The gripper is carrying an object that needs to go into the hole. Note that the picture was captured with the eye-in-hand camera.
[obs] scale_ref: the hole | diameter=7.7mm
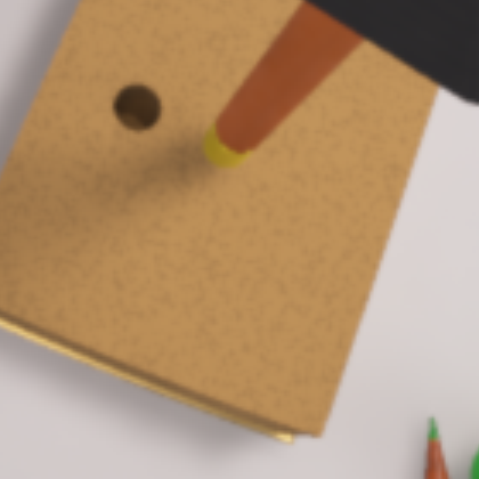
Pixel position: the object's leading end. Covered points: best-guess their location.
[225, 145]
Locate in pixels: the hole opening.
[137, 107]
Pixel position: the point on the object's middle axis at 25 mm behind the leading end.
[253, 112]
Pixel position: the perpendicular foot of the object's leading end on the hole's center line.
[140, 101]
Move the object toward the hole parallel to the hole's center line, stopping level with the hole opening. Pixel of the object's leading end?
[221, 151]
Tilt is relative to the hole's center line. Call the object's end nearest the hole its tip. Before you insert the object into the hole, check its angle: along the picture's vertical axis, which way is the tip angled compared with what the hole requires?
Up
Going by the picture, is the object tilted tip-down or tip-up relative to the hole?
tip-up
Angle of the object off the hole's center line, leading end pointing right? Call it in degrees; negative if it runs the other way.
1
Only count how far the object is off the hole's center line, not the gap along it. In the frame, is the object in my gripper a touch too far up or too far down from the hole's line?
down
